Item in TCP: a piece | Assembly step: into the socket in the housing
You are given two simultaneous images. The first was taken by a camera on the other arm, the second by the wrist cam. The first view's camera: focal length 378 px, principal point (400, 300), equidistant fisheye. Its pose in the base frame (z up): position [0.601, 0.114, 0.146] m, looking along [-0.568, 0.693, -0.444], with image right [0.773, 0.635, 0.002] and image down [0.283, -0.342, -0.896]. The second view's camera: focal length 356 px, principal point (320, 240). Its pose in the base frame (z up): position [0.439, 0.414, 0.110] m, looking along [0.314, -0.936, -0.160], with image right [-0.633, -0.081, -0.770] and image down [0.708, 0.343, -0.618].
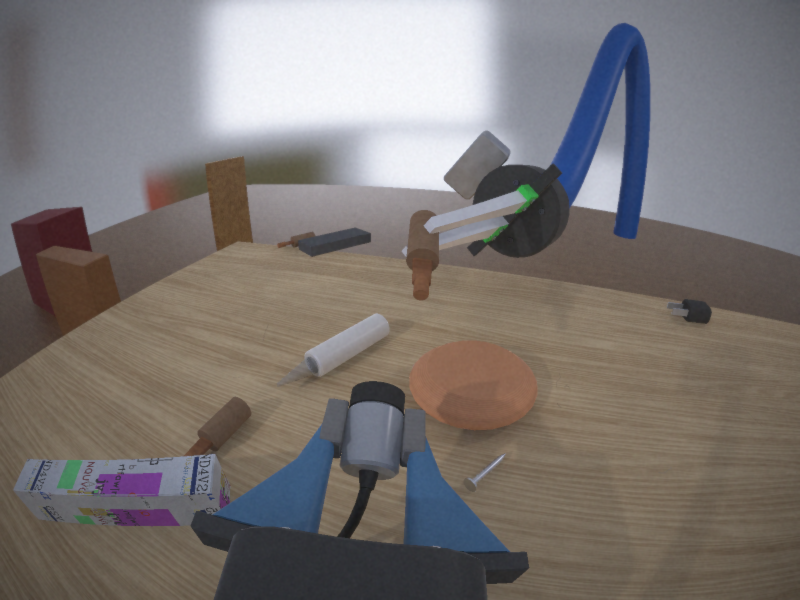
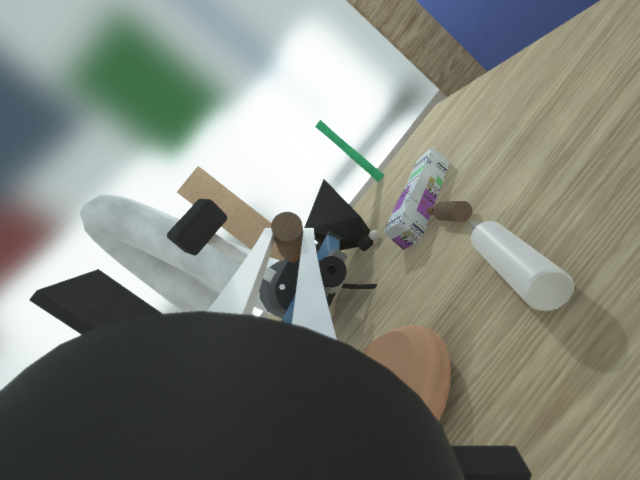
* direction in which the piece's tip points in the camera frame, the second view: [-0.01, 0.33, 0.95]

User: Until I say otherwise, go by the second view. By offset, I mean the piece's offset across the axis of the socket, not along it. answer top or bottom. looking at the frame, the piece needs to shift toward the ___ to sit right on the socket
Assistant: top

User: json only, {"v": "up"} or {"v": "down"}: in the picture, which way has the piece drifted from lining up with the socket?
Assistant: {"v": "down"}
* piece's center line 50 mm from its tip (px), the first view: (424, 222)
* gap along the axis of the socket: 34.9 mm
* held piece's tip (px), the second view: (293, 257)
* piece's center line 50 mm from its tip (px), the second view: (287, 226)
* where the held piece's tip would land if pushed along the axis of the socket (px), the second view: (296, 271)

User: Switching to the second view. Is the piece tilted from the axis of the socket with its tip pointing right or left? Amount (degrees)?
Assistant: 0 degrees
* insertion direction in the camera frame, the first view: [-0.08, 0.72, -0.68]
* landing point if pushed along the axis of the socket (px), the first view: (416, 369)
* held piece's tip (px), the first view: (420, 295)
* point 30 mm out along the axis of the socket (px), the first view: (386, 333)
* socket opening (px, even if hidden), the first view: (378, 394)
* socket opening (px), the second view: (331, 270)
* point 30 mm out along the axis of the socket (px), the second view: (333, 258)
